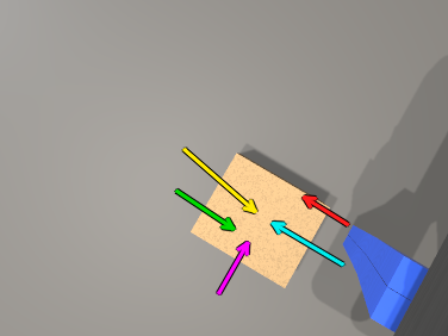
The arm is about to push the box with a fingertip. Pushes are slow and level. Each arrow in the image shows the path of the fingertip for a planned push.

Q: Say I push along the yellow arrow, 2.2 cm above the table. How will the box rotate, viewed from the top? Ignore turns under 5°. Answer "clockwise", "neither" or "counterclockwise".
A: neither
